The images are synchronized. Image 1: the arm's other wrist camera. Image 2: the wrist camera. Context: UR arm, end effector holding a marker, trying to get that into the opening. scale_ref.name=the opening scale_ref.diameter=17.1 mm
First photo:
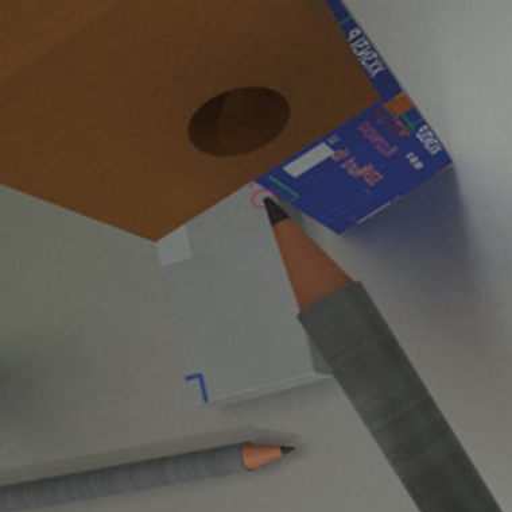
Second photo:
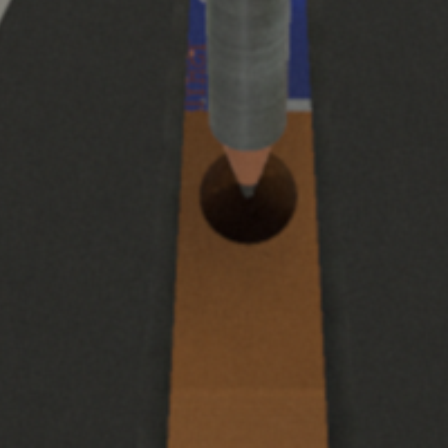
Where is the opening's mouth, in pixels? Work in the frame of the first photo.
(240, 123)
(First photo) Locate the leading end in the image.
(266, 198)
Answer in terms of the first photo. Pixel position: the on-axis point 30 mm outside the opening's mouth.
(323, 276)
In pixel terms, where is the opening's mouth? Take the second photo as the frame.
(248, 194)
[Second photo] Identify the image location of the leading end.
(247, 193)
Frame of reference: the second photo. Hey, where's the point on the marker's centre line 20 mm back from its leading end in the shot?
(247, 109)
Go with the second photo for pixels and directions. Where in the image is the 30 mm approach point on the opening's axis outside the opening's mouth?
(248, 115)
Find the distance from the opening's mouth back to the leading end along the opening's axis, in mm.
17.6
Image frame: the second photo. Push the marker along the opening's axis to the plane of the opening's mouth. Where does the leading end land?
(247, 236)
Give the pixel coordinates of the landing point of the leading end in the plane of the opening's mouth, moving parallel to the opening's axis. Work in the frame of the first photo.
(215, 103)
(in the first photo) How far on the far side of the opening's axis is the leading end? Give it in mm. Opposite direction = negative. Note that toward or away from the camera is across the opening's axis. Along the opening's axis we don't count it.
-6.8
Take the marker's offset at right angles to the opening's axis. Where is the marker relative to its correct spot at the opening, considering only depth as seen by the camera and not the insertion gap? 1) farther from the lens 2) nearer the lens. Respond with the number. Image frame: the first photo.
2
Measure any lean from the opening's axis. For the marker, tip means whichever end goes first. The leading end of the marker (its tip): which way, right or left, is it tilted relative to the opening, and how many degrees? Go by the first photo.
Left, 4°
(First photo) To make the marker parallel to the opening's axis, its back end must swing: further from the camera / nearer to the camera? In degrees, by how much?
13 degrees nearer
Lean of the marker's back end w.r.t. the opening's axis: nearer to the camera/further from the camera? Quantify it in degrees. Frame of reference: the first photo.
13 degrees further
